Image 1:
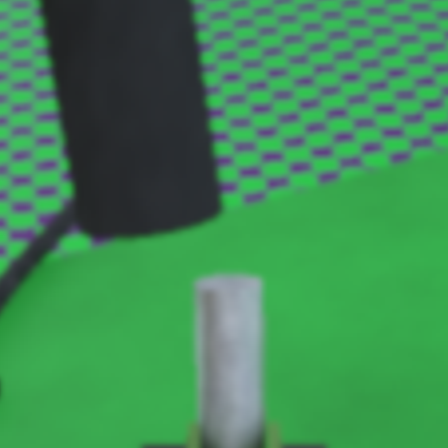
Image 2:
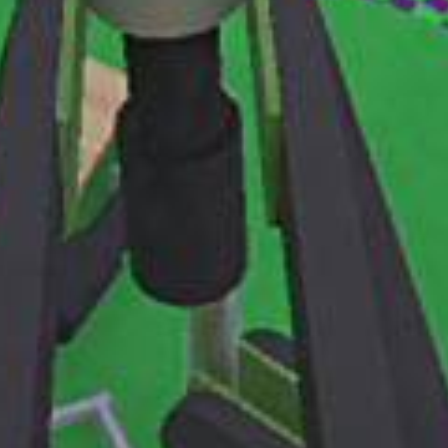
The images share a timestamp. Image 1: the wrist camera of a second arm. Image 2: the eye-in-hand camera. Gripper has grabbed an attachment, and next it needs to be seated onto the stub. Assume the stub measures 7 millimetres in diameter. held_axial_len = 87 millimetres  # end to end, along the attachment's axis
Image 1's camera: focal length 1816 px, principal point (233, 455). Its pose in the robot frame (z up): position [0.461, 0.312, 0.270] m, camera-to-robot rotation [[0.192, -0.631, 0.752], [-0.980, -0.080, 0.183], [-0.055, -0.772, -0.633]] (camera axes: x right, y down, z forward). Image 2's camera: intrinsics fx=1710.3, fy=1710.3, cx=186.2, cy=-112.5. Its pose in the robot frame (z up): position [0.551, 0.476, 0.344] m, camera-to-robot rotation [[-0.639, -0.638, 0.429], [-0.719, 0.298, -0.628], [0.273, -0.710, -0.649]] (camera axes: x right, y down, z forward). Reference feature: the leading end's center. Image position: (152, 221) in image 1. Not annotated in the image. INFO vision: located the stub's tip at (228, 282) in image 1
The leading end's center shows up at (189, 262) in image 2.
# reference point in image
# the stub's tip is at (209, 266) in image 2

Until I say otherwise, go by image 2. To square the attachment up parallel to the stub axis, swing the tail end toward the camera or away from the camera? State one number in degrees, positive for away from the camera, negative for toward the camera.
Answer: 7
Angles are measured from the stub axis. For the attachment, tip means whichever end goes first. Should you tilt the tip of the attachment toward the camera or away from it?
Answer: toward
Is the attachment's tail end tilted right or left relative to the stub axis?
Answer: left
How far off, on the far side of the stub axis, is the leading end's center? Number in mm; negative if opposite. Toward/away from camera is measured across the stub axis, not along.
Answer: -7.4
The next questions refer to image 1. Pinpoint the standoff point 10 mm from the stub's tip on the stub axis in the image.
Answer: (225, 186)
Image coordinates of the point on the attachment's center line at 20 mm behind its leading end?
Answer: (119, 22)
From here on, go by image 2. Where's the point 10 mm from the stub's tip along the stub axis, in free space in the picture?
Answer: (208, 205)
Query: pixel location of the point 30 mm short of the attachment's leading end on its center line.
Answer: (174, 82)
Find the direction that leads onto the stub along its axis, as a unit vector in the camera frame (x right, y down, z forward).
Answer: [0.01, 0.88, 0.47]
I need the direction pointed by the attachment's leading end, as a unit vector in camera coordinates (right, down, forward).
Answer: [0.06, 0.82, 0.57]
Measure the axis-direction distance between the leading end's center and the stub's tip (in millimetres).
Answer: 6.9 mm
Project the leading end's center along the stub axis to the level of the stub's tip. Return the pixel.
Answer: (190, 305)
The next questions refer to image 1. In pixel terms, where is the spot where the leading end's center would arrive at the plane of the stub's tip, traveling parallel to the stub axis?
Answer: (154, 288)
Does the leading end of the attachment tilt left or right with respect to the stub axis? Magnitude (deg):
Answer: right, 7°
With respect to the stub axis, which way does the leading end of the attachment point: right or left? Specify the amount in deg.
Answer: right, 7°
